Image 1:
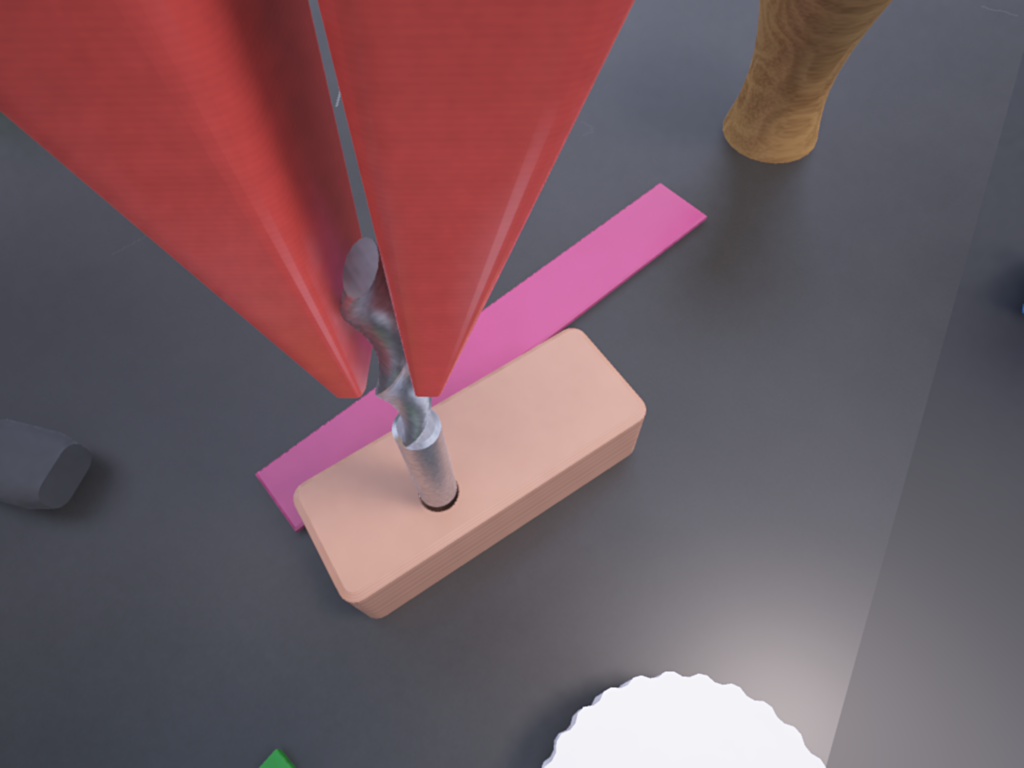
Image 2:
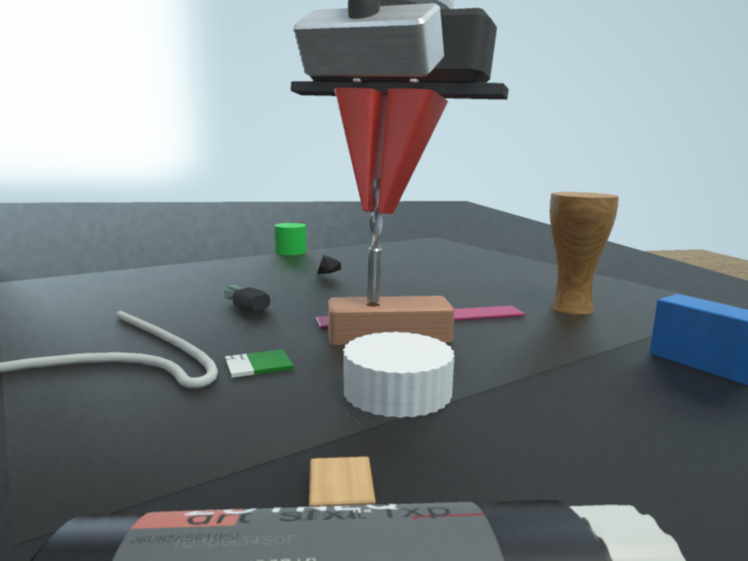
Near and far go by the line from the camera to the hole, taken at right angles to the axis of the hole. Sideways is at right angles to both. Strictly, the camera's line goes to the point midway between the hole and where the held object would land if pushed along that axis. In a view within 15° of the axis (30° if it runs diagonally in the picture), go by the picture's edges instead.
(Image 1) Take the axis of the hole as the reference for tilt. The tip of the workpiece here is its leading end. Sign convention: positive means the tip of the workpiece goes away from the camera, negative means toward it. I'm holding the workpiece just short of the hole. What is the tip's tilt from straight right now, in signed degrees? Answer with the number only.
2
